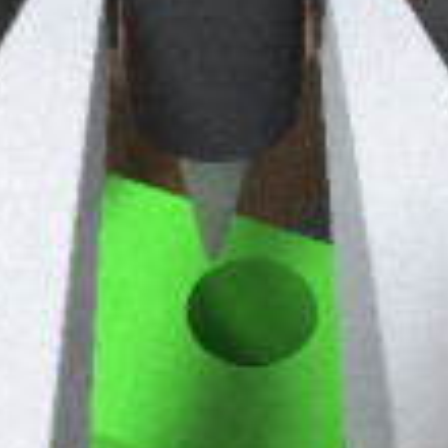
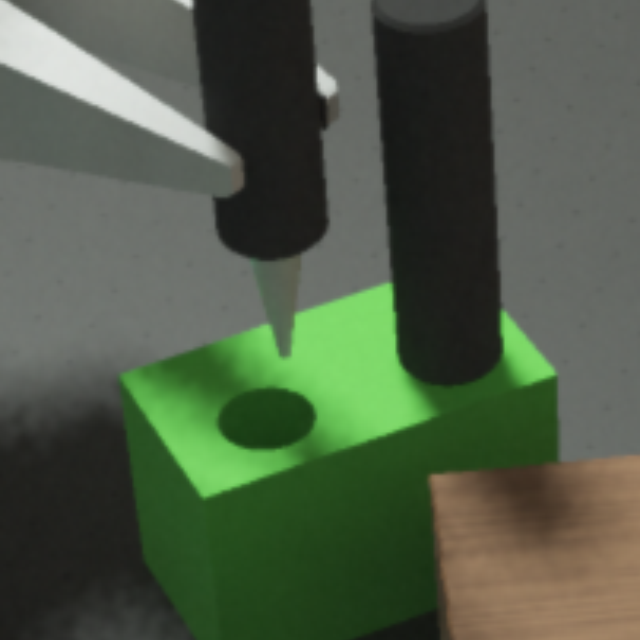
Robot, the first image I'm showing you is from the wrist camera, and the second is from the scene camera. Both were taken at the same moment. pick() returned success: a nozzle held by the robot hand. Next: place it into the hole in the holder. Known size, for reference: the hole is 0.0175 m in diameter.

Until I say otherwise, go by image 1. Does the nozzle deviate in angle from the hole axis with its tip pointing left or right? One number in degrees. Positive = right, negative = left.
-1
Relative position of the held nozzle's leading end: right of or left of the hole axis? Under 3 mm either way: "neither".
left
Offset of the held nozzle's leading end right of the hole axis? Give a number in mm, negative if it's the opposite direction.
-5.1
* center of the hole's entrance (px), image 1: (252, 310)
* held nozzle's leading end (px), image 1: (212, 255)
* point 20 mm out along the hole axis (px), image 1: (254, 218)
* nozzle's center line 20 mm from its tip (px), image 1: (213, 148)
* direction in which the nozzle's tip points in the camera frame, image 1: [0.00, 0.79, 0.61]
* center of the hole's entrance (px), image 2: (266, 418)
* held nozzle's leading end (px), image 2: (285, 355)
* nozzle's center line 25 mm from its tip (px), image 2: (274, 239)
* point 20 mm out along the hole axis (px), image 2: (256, 327)
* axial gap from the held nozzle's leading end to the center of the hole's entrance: 11.4 mm
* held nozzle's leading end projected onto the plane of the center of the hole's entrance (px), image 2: (290, 406)
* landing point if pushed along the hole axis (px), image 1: (213, 305)
